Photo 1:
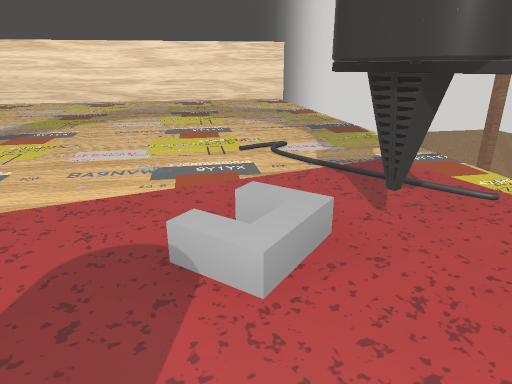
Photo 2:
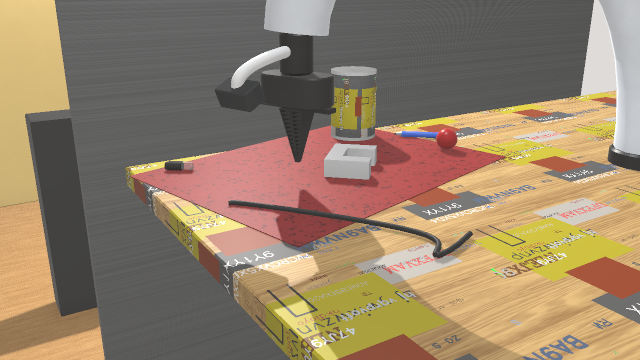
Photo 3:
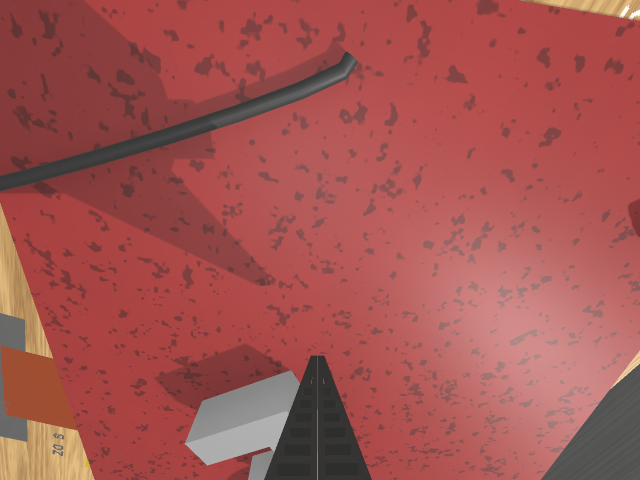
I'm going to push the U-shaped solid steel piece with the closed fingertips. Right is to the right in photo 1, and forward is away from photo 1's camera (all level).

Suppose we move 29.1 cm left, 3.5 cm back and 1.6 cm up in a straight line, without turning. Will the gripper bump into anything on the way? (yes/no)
no
